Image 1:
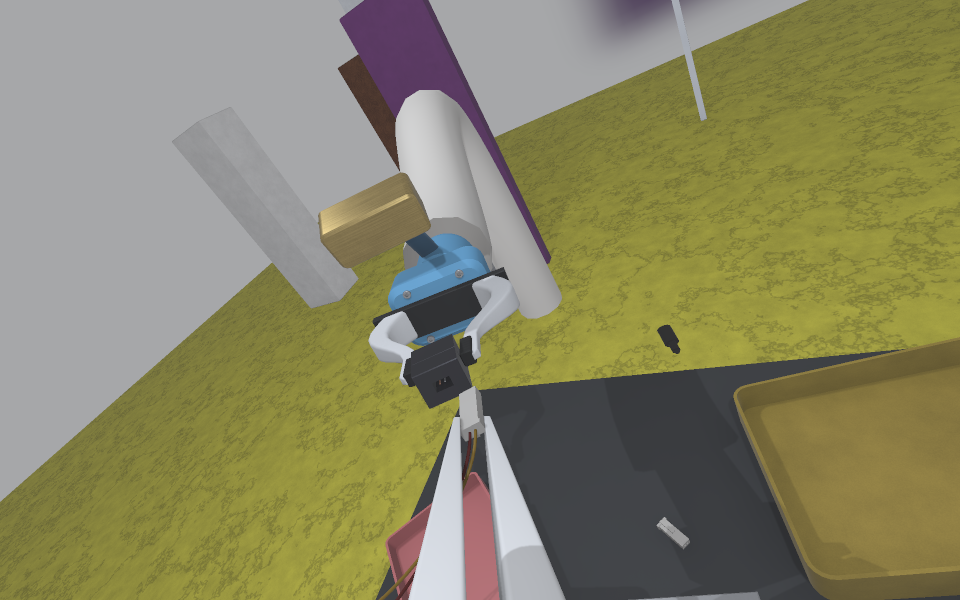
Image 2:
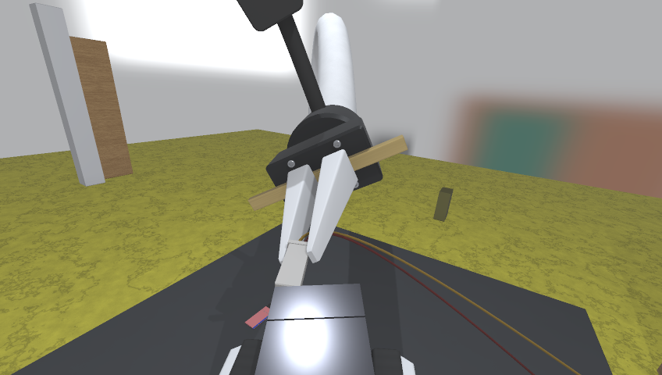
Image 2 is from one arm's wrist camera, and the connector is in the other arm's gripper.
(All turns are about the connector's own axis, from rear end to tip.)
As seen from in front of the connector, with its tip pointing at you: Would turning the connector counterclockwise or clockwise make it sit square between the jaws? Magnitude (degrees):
31° counterclockwise
